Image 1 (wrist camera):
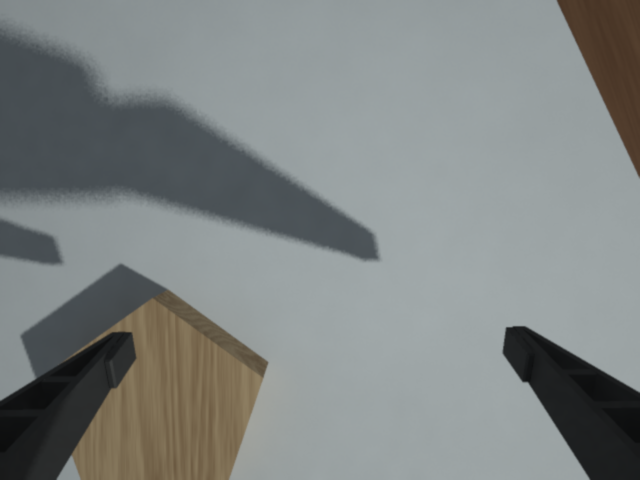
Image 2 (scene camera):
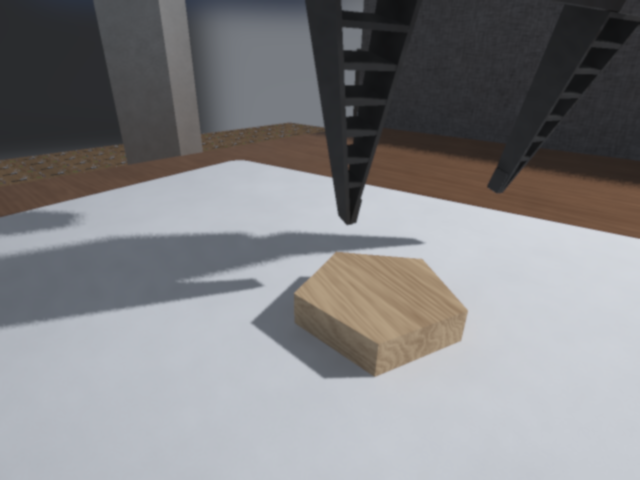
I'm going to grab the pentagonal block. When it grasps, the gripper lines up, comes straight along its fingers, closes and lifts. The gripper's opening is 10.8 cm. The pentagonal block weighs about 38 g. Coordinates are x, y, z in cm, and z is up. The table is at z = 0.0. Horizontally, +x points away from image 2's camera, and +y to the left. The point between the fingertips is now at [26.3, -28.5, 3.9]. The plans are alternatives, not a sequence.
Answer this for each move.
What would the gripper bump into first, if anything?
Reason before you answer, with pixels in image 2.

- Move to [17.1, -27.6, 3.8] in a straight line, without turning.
Path of the gripper's tip: [429, 203] to [474, 291]
Height above the table: 3.9 cm to 3.8 cm
Nothing is in the way.
Answer: Nothing

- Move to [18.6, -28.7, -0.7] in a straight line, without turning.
Path of the gripper's tip: [429, 203] to [466, 358]
Height above the table: 3.9 cm to -0.7 cm
After 4.3 cm, a finger hits the pentagonal block at [360, 303].
Answer: The pentagonal block

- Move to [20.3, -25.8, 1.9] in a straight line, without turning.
Path of the gripper's tip: [429, 203] to [400, 288]
Height above the table: 3.9 cm to 1.9 cm
Nothing is in the way.
Answer: Nothing
